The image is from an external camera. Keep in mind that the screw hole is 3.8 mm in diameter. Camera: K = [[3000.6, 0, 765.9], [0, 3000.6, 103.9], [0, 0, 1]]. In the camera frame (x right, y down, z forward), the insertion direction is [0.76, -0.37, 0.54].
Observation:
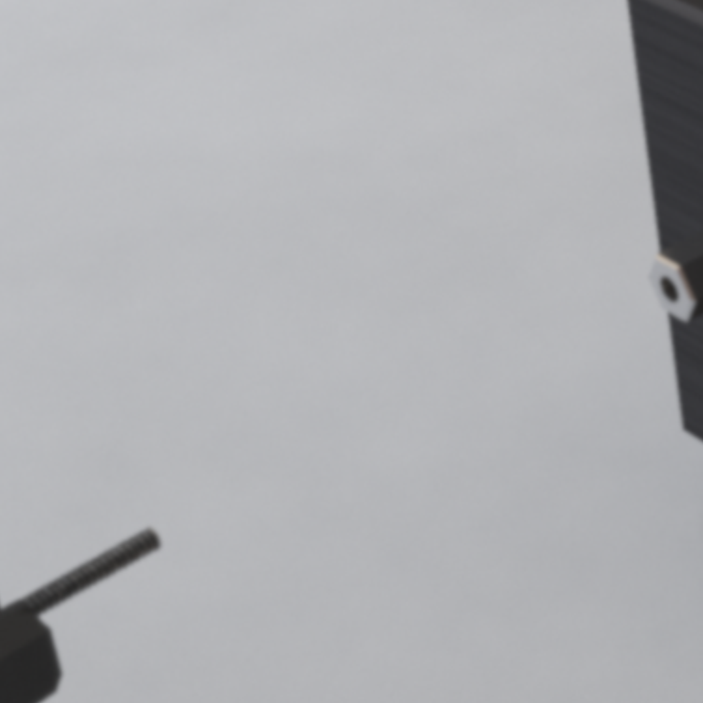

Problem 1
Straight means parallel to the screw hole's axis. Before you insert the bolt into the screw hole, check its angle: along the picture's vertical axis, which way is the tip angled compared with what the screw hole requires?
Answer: Up
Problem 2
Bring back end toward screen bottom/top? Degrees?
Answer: Toward screen top, 2°
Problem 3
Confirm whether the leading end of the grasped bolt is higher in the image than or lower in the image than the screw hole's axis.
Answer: higher
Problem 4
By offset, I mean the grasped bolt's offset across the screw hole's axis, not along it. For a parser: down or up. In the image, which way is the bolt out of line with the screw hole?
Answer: up
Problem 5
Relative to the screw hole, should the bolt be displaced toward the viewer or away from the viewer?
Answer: Away from the viewer
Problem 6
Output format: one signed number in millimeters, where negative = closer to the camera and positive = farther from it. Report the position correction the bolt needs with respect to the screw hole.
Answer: 1.1
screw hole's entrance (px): (669, 289)
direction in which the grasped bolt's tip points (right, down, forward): [0.74, -0.40, 0.54]
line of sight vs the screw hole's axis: 61°
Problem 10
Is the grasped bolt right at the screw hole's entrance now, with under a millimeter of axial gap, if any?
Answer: no
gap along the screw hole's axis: 75.1 mm
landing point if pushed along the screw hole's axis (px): (666, 275)
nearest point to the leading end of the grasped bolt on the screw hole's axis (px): (159, 552)
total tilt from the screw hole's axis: 2°
